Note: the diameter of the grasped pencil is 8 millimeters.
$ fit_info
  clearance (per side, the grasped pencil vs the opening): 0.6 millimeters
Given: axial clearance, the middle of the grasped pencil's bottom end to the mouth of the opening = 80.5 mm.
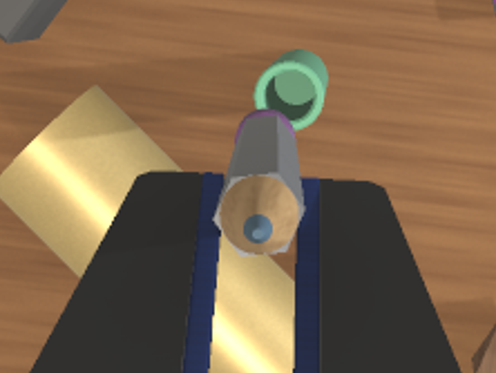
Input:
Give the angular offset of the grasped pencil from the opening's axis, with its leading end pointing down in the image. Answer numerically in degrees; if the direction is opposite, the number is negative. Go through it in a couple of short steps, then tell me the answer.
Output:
Leading end at (265, 137)
50 mm back along its center line: (262, 176)
If it were straight, that would be at (242, 179)
The difference has a component of 2.7 px up in the image
At about 9.49 px/mm, that's 2.7 / 9.49 = 0.3 mm
Its back end leans asin(0.3 / 50) = 0° that way
=> 0
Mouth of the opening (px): (288, 96)
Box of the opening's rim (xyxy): [264, 71, 313, 121]
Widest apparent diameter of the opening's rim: 50 px
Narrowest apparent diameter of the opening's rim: 49 px
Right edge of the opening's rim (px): (313, 96)
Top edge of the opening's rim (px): (288, 71)
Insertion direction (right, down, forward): [0.02, -0.02, 1.00]
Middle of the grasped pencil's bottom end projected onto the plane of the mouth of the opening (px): (287, 98)
